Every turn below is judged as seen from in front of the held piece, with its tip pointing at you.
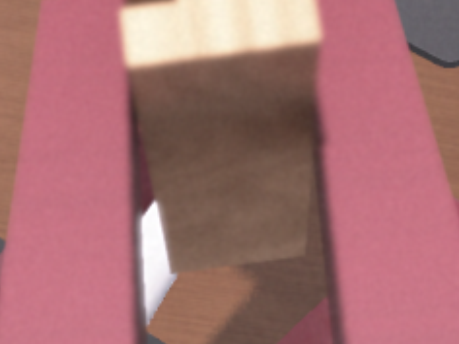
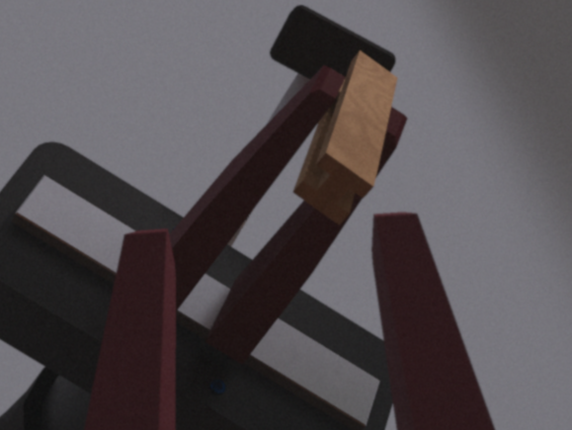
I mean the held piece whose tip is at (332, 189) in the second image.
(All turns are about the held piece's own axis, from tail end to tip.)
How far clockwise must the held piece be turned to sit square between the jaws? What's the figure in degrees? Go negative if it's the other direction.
-3.8
